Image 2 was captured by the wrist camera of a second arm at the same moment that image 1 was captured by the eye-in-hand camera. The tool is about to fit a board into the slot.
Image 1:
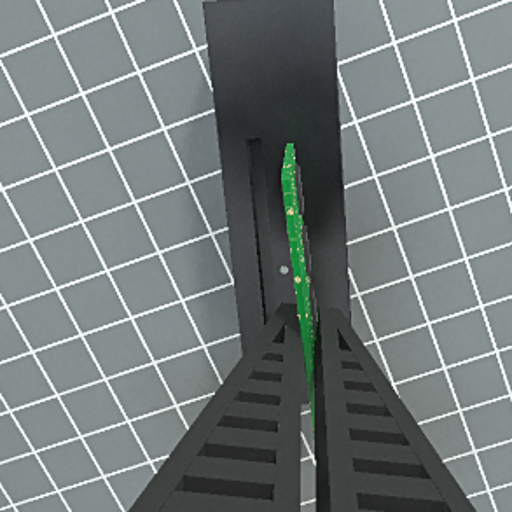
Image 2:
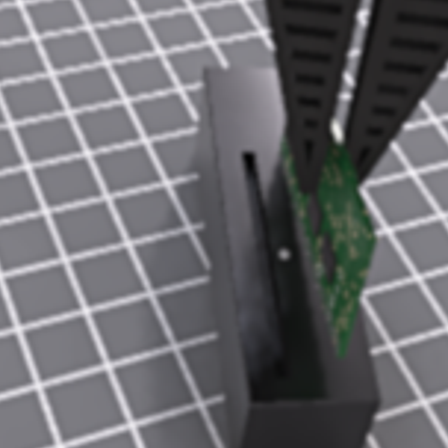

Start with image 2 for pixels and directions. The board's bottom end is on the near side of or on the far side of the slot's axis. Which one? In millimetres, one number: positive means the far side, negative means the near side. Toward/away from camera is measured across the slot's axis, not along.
2.6
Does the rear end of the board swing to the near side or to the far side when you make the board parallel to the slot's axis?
near side
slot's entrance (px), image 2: (264,255)
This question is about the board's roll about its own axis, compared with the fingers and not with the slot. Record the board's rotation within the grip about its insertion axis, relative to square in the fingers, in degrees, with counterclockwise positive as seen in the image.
+13°
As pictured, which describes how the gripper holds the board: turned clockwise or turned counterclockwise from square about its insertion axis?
It's held turned counterclockwise from square.
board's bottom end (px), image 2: (308,247)
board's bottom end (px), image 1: (306,275)
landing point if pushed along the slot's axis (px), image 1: (306,269)
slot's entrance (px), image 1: (266,270)
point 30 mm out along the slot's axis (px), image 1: (255,341)
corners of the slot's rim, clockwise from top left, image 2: (240,150), (255,150), (292,378), (275,379)
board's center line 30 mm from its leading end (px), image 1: (307,337)
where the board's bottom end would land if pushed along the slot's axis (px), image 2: (306,256)
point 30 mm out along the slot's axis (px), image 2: (281,167)
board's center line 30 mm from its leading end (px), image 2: (330,149)
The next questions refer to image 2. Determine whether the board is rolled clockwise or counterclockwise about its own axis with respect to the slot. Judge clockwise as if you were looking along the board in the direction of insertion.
counterclockwise
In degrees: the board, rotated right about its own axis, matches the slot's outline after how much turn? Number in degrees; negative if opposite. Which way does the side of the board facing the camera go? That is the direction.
-3
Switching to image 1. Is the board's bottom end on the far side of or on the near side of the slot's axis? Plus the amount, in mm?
near side, 1.0 mm
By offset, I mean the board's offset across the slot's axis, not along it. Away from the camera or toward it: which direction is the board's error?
Toward the camera.
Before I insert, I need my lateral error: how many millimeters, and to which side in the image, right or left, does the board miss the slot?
10.1 mm, right
